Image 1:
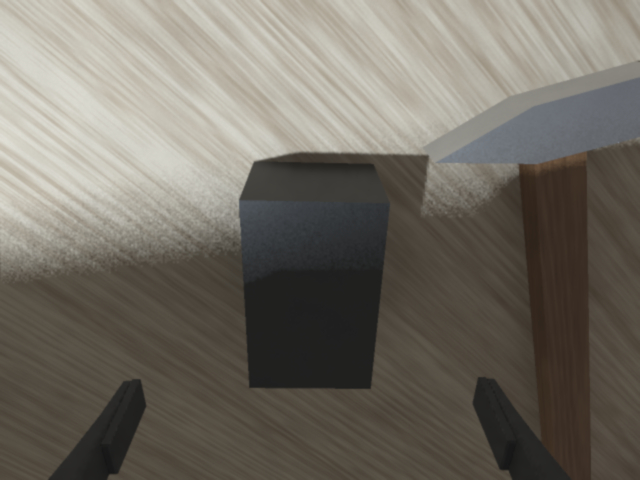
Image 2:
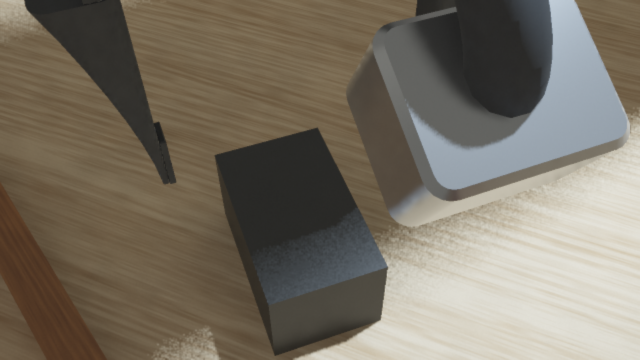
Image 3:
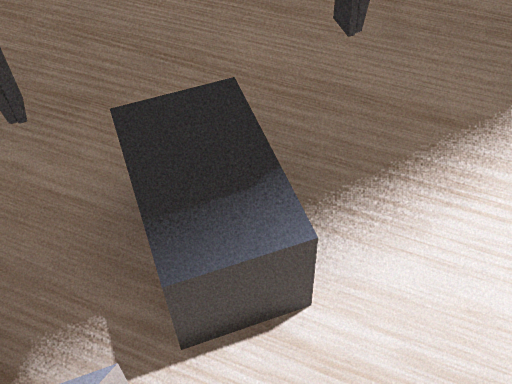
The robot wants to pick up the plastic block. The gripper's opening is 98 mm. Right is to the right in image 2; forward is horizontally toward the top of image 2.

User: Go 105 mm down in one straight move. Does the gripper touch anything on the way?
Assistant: Yes
